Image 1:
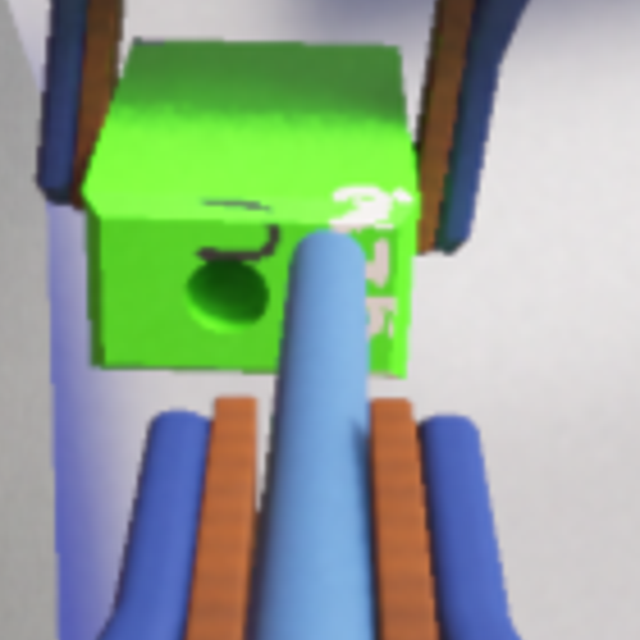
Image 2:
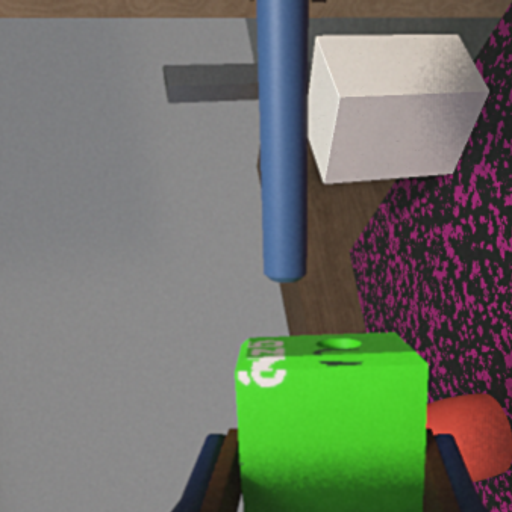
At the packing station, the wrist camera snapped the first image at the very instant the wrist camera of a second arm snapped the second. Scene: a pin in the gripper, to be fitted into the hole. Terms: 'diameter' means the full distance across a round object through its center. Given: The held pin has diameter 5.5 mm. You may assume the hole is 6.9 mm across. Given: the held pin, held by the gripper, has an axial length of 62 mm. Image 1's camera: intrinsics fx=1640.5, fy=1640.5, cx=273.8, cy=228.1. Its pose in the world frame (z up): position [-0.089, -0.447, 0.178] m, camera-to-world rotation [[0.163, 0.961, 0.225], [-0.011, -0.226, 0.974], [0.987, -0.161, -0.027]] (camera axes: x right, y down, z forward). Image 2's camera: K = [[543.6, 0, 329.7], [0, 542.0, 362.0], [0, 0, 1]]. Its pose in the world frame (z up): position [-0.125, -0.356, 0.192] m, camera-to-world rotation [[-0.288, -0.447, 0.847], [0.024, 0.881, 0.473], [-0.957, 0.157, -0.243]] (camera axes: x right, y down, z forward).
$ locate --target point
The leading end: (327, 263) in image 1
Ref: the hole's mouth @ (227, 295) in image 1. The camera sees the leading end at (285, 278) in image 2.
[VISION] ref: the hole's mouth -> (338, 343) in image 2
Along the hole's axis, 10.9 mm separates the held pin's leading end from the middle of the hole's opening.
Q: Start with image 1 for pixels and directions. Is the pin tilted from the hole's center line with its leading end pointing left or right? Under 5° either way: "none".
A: none
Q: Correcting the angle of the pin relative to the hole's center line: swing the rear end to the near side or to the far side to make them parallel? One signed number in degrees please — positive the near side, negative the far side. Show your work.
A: Leading end at (327, 263)
30 mm back along its center line: (318, 440)
If it were straight, that would be at (327, 510)
The difference has a component of 65.5 px to the near side
At about 15.06 px/mm, that's 65.5 / 15.06 = 4.3 mm
Its rear end leans asin(4.3 / 30) = 8° that way, so its leading end points to the far side
Answer: -8
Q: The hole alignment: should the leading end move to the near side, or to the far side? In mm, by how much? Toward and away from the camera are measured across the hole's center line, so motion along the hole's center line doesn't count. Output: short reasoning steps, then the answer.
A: Image 1: leading end at (327, 263), hole at (227, 295)
Image 2: leading end at (285, 278), hole at (338, 343)
Let g be the gap along the axis, d the offset away from image 1's camera, and s the offset to the right in image 1
s ≈ 7.5 mm
In image 1 it looks -3.1 mm out along the axis: 0.48 g + 0.88 d - 0.05 s = -3.1
In image 2 it looks 8.4 mm out along the axis: 0.97 g + 0.23 d - 0.02 s = 8.4
Solving: g = 11.0 mm, d = -9.1 mm
Answer: 9.1 mm to the far side
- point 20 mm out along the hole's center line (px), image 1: (211, 432)
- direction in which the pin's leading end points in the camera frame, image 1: [0.05, -0.30, 0.95]
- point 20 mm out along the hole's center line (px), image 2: (337, 205)
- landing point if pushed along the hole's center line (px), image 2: (288, 360)
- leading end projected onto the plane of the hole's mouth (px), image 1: (327, 199)
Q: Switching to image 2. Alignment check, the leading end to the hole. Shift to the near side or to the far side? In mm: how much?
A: 9.3 mm to the far side
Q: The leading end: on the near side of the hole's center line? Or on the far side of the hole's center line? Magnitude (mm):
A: 9.3 mm to the near side
